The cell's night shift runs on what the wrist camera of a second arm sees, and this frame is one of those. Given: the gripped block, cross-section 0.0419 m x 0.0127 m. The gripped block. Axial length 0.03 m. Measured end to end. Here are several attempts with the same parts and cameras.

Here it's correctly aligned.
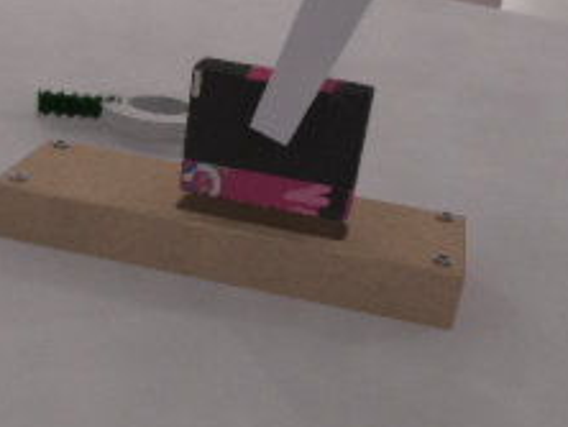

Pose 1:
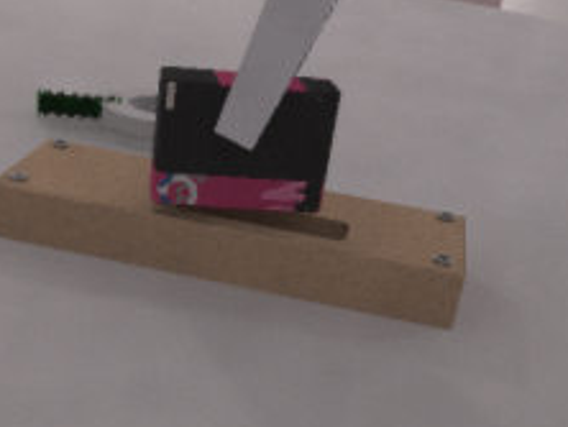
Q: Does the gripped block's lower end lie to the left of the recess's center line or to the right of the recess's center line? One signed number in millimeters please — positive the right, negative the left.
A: -7.5
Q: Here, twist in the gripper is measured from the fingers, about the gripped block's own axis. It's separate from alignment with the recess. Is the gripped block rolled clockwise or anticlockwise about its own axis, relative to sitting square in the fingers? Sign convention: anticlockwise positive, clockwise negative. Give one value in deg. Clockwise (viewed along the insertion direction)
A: 21
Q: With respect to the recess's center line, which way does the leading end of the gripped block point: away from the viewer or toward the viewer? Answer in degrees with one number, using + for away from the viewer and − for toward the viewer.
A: 0
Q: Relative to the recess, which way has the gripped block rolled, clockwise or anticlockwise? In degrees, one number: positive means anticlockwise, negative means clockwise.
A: 21
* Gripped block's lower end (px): (234, 199)
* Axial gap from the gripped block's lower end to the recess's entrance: 3.0 mm
